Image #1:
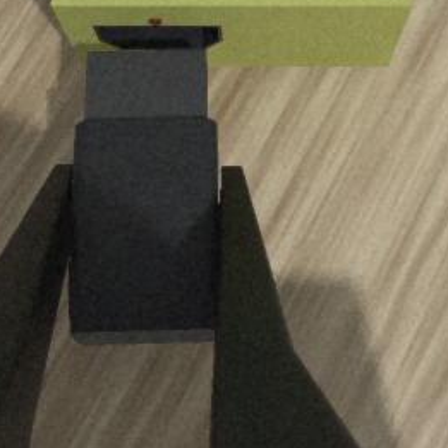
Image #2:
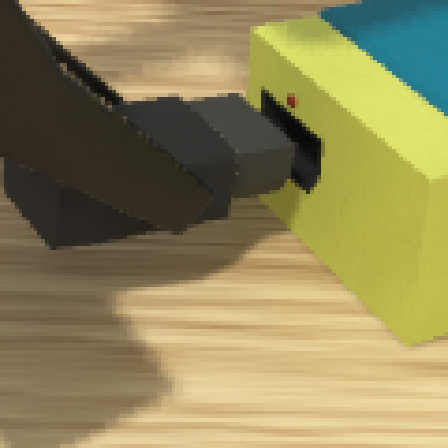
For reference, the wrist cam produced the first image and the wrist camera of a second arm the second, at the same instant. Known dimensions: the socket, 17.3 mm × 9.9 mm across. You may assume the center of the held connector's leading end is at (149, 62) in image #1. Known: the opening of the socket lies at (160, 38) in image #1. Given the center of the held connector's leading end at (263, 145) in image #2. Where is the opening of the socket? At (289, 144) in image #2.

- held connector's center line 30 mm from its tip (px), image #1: (146, 265)
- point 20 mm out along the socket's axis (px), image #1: (156, 170)
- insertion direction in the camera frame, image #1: [0.00, -0.95, 0.32]
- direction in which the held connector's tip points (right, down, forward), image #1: [-0.03, -0.91, 0.41]
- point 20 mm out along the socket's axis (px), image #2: (174, 172)
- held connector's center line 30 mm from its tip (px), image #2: (89, 175)
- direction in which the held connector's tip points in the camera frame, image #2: [0.86, -0.18, 0.48]
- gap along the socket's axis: 3.8 mm
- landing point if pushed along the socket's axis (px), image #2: (284, 140)
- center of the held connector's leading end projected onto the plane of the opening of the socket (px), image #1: (150, 38)
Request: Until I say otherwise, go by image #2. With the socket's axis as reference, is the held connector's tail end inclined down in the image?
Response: no
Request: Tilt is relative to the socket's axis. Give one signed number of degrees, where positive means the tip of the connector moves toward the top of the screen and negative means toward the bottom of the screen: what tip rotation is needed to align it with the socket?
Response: 3
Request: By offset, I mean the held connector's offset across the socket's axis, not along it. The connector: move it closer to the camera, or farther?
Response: Closer
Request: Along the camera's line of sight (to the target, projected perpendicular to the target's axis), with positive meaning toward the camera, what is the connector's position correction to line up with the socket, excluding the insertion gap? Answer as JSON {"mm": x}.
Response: {"mm": 1.3}
